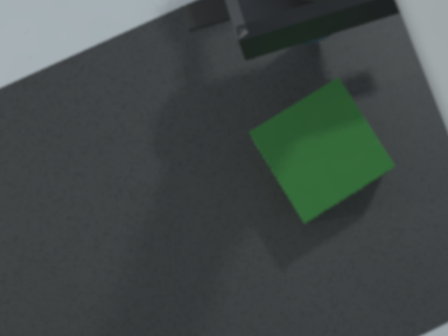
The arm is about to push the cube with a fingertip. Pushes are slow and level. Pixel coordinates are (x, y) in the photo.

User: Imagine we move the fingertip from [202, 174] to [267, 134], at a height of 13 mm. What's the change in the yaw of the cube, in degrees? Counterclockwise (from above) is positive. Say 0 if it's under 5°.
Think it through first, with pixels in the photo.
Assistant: In the photo, it goes mostly right.
The center of mass is at [320, 154].
The push's line passes above the center of mass.
Pushing right, above the center of mass, turns it clockwise.
Answer: -23
